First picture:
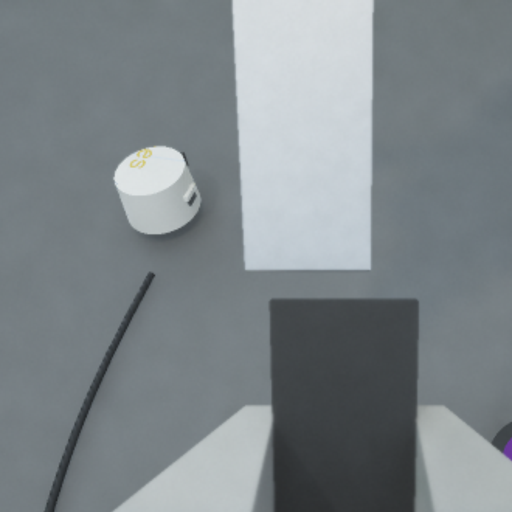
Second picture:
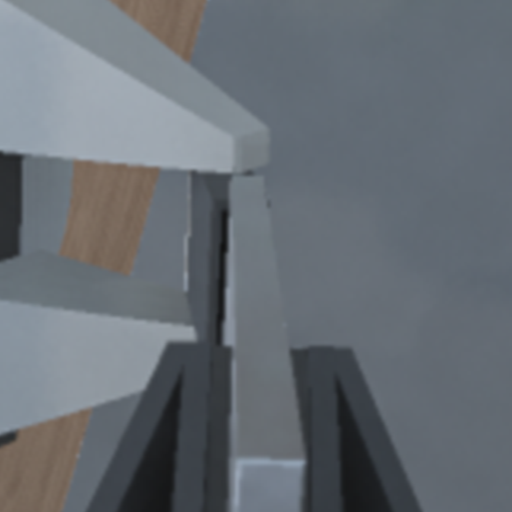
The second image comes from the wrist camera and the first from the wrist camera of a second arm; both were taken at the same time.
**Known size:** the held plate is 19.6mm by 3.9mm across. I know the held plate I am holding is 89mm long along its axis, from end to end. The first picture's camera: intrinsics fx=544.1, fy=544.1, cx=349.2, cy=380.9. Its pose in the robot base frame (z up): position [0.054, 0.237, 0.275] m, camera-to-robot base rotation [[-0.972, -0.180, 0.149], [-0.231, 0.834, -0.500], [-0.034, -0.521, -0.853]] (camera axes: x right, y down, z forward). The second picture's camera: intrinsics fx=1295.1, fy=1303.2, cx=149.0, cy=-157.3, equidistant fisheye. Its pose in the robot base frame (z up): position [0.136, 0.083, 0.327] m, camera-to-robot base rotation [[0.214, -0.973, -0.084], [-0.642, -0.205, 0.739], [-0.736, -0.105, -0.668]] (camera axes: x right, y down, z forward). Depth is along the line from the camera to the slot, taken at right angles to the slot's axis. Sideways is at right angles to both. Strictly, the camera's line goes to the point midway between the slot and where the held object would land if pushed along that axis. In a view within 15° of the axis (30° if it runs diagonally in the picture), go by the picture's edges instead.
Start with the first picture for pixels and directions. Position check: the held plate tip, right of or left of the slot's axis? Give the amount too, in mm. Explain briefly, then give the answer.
Leading end at (308, 270), slot at (344, 298)
Gap along the axis ≈ 4.4 mm
Pushed straight in, it lands at (309, 298)
Its miss has a component of 35.5 px left
Scale that way ≈ 6.21 px/mm
Offset = 35.5 / 6.21 = 5.7 mm
Answer: left, 5.7 mm

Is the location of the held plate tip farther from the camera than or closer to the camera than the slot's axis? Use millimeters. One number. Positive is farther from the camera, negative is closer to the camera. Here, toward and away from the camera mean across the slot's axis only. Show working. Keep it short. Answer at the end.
The first picture: leading end at (308, 270), slot at (344, 298)
The second picture: leading end at (243, 252), slot at (236, 286)
Let g be the gap along the axis, d the offset away from the first picture's camera, and s the offset to the right in the first picture
s ≈ -5.7 mm
In the first picture it looks 4.4 mm out along the axis: 1.0 g + 0.01 d = 4.4
In the second picture it looks 2.4 mm across the axis (right is positive): 0.94 d - 0.34 s = 2.4
Solving: g = 4.4 mm, d = 0.5 mm
Answer: 0.5

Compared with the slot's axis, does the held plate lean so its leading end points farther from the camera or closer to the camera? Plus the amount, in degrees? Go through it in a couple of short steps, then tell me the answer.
Leading end at (308, 270)
30 mm back along its center line: (304, 62)
If it were straight, that would be at (306, 69)
The difference has a component of 7.9 px closer to the camera
At about 2.81 px/mm, that's 7.9 / 2.81 = 2.8 mm
Its back end leans asin(2.8 / 30) = 5° that way, so its leading end points farther from the camera
Answer: farther, 5°
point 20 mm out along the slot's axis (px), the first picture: (344, 168)
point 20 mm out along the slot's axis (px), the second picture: (254, 333)
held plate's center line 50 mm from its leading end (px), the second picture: (250, 388)
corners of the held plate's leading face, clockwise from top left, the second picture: (231, 174), (262, 175), (255, 327), (224, 326)
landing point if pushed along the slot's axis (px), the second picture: (240, 243)

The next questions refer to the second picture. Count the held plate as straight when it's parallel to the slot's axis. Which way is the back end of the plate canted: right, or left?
It's canted left.

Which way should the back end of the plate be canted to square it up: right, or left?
It should be canted right.

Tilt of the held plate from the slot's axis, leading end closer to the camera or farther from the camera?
farther

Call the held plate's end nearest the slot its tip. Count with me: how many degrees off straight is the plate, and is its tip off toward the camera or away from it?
2 degrees, away from the camera.

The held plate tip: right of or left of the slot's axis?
right
